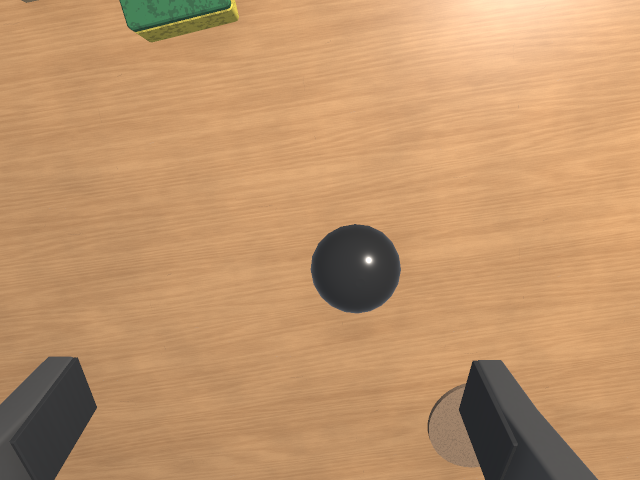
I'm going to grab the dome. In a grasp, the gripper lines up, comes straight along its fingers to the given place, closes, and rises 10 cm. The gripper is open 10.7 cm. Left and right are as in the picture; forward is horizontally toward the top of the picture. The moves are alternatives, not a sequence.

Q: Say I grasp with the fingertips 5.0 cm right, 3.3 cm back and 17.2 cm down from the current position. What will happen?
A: It slips out of the fingers as they lift.

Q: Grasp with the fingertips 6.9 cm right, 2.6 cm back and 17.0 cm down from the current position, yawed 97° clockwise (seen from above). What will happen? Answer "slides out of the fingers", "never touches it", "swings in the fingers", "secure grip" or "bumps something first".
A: slides out of the fingers

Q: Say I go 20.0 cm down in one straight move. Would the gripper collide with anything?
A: Yes
